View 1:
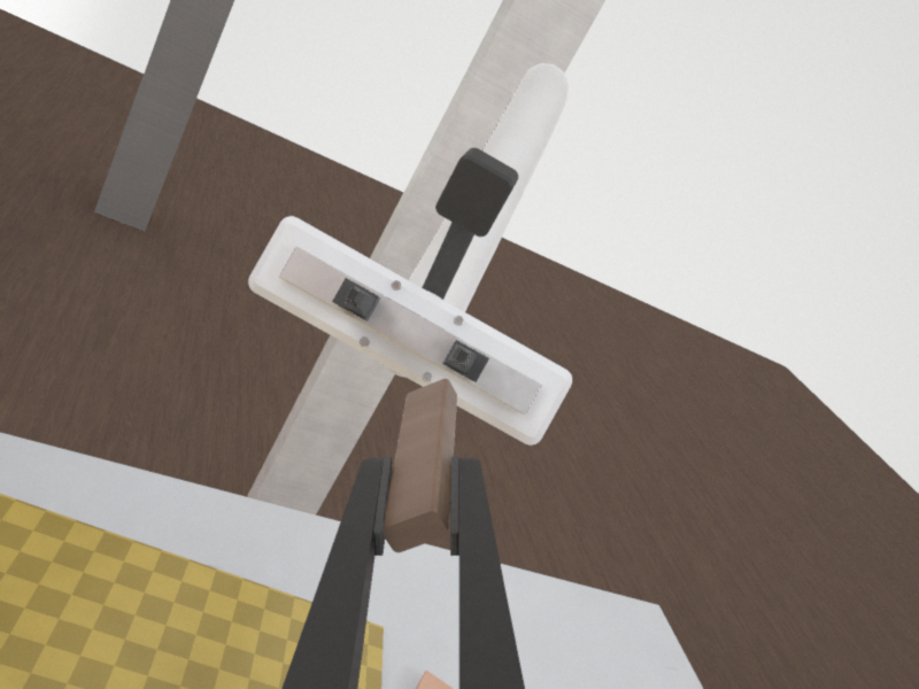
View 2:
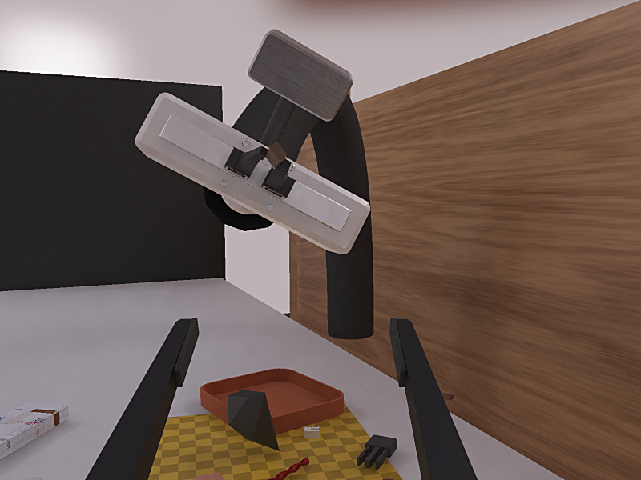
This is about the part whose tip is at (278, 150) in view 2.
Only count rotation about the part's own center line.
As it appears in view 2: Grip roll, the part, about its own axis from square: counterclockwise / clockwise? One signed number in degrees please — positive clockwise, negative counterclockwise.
26
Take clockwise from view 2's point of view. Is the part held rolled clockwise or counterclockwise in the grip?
clockwise
